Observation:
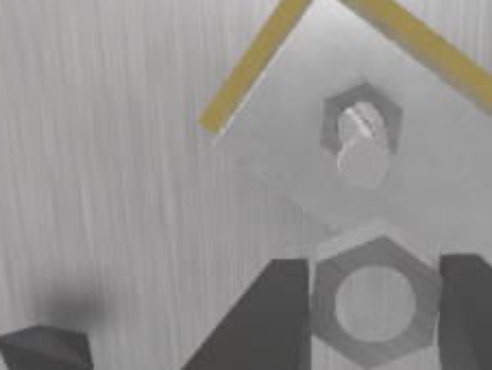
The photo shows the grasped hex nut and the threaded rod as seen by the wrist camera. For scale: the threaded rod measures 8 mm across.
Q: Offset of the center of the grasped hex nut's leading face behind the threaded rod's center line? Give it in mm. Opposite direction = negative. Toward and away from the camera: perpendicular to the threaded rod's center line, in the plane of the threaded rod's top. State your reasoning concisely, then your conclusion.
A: Leading end at [373, 282], threaded rod at [364, 164]
Gap along the axis ≈ 44.2 mm
Pushed straight on, it lands at [364, 172]
Its miss has a component of 7.4 px away from the viewer
Scale that way ≈ 6.77 px/mm
Offset = 7.4 / 6.77 = 1.1 mm
So: 1.1
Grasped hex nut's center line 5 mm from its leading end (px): [374, 298]
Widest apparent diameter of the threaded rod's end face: 53 px
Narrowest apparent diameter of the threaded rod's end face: 51 px
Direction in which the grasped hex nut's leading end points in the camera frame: [0.05, -0.38, 0.92]
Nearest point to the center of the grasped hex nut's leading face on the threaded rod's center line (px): [374, 273]
